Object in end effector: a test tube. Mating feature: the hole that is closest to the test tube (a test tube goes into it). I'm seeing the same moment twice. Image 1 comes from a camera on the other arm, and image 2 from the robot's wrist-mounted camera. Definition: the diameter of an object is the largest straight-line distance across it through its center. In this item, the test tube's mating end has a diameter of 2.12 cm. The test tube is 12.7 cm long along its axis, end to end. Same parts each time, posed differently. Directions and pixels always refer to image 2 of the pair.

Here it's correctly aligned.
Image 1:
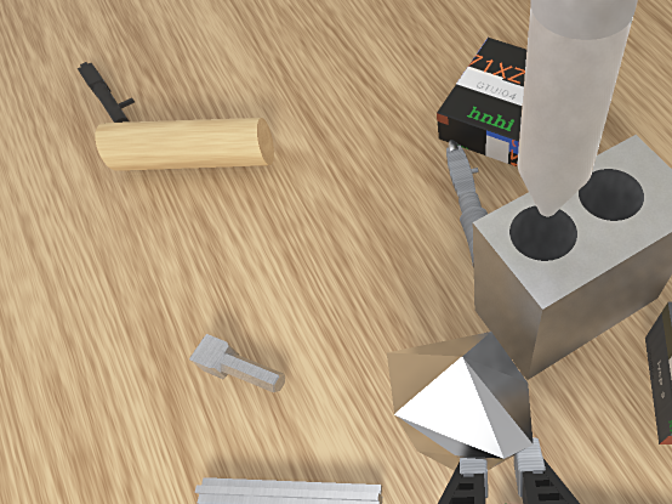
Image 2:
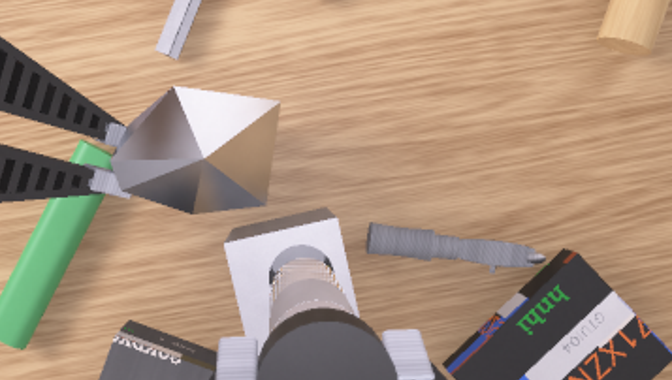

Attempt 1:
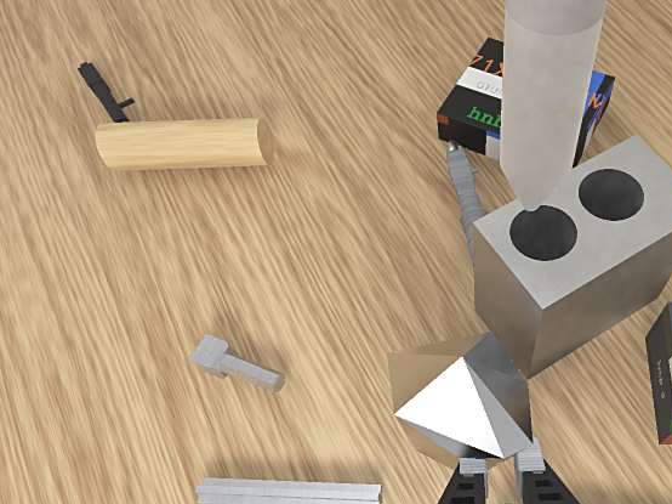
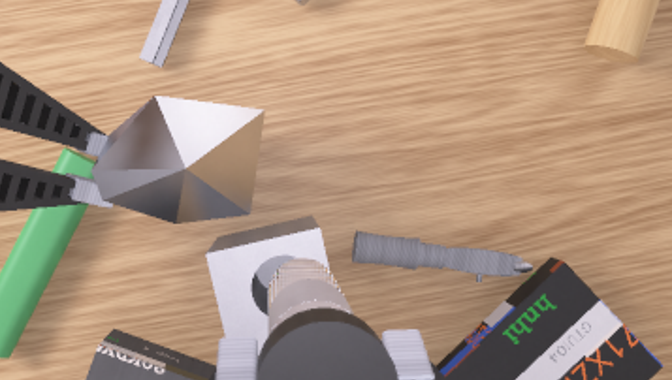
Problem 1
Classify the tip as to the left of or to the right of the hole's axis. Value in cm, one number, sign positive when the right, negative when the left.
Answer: 0.52
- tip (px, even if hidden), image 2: (300, 282)
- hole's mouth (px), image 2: (284, 287)
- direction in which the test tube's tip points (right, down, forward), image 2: [-0.02, -0.08, 1.00]
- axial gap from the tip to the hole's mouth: 0.93 cm

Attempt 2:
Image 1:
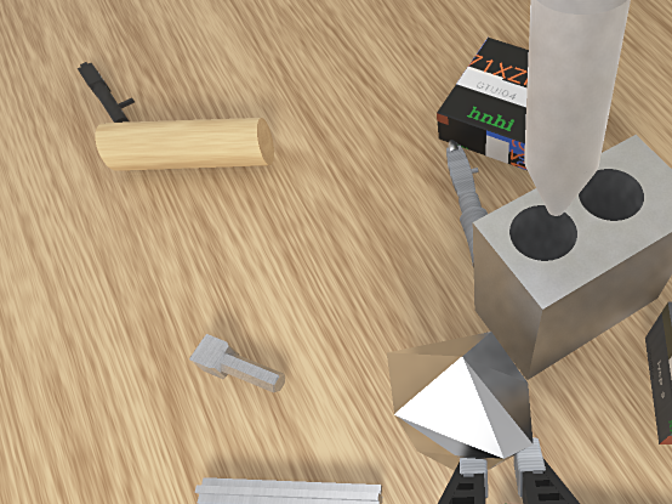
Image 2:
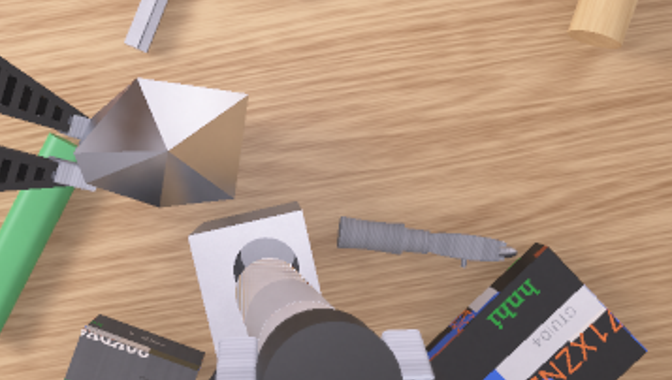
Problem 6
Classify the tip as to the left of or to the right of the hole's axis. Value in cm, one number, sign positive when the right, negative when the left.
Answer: -0.08
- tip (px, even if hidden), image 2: (263, 282)
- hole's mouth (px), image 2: (266, 270)
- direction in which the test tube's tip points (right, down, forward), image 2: [-0.13, -0.08, 0.99]
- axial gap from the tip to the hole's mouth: 1.11 cm

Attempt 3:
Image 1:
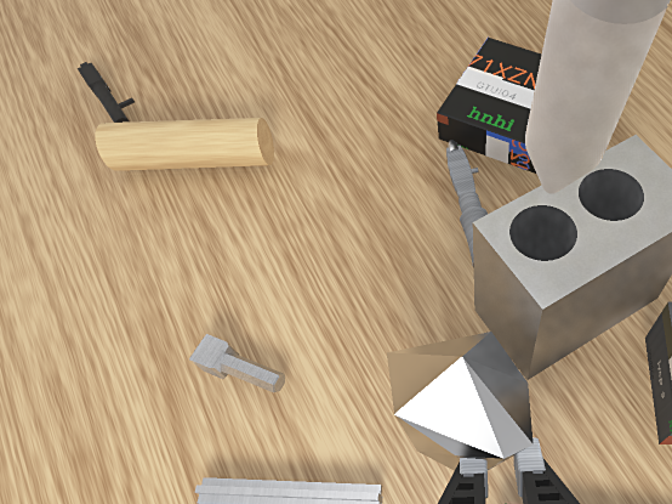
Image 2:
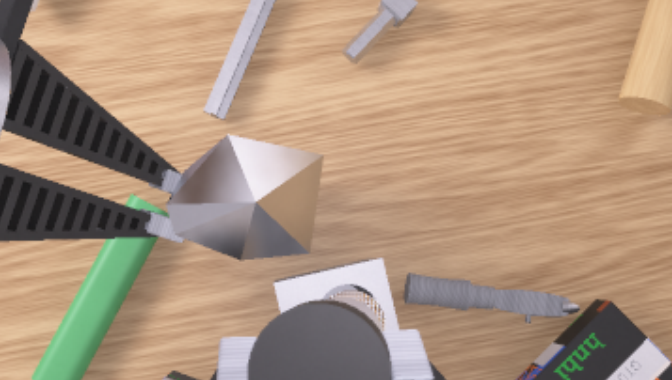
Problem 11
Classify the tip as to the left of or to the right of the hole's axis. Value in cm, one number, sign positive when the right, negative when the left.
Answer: 0.00
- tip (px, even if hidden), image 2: (354, 319)
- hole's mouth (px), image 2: (348, 315)
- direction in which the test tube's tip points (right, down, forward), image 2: [0.13, 0.04, 0.99]
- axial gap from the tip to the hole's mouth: 2.20 cm
